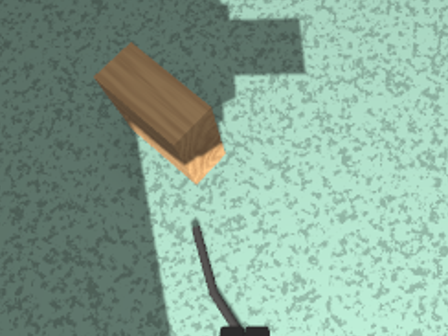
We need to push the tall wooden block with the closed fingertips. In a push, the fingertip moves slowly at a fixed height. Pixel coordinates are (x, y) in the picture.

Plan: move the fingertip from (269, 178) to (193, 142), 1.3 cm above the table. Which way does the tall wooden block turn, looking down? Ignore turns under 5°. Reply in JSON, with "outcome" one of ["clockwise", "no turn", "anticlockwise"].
{"outcome": "no turn"}
